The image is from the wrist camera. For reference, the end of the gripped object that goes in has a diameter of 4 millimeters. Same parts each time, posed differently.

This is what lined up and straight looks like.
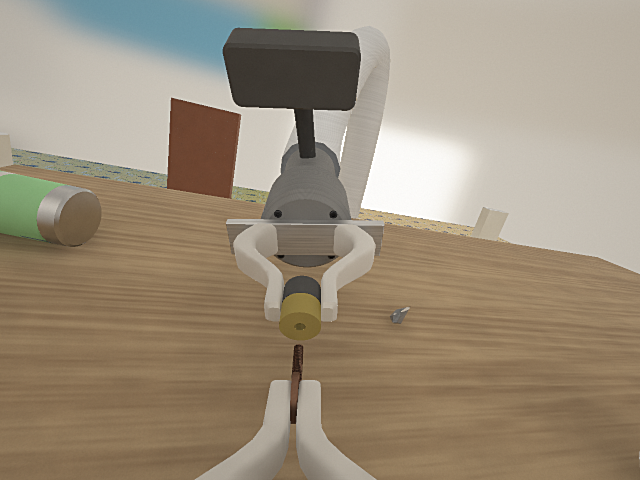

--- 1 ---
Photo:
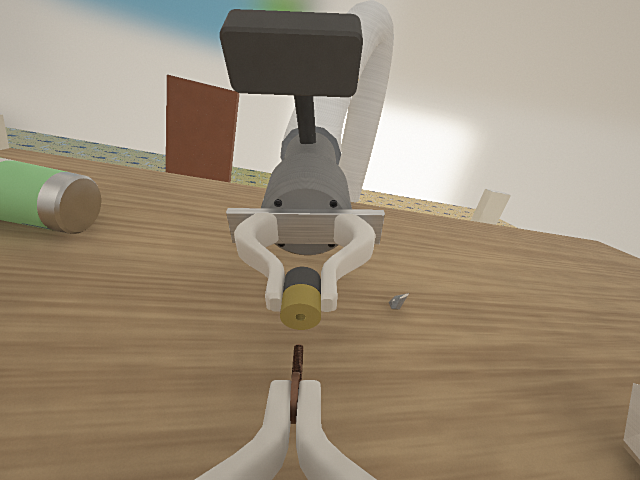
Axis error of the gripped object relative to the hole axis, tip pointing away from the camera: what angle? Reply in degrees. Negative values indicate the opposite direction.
3.6
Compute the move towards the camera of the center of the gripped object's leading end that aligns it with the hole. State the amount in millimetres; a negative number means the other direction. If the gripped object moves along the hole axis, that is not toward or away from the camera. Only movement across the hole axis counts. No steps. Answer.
0
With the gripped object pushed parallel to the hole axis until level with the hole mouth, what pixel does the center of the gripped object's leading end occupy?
x=300, y=317
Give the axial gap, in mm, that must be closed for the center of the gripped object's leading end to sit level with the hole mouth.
15 mm

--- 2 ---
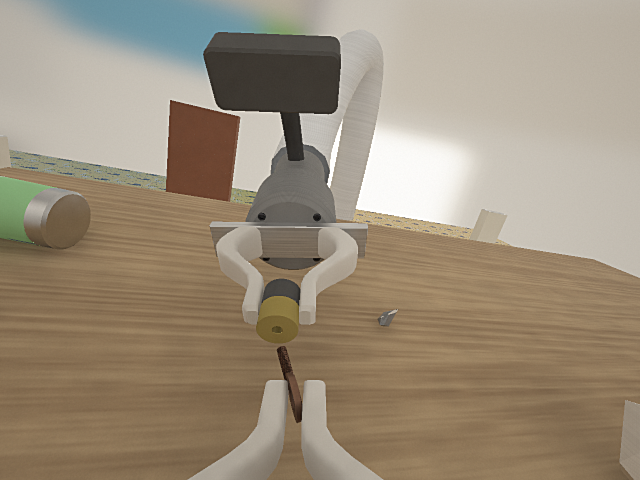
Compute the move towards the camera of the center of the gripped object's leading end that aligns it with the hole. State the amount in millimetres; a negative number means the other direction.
-2
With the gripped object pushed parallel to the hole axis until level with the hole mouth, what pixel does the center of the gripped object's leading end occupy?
x=283, y=328
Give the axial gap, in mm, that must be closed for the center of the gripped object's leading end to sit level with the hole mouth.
11 mm

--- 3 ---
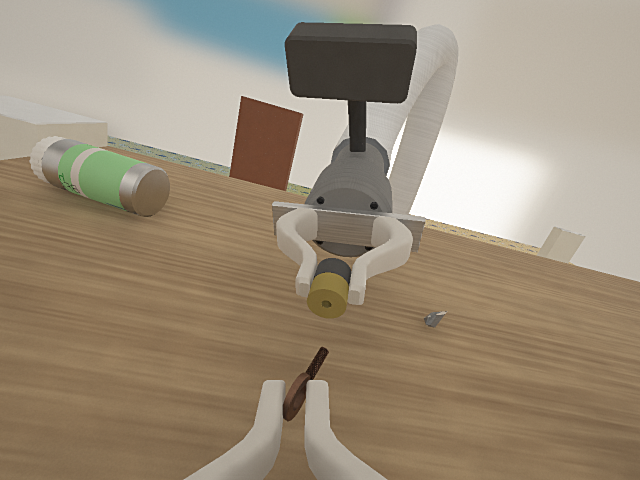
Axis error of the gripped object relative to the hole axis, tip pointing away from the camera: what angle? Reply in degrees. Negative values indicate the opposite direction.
-7.4
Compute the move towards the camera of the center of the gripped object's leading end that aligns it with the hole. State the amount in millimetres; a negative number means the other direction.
2
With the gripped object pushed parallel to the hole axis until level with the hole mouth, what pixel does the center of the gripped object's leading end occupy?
x=333, y=309
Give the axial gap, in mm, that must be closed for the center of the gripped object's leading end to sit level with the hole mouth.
22 mm
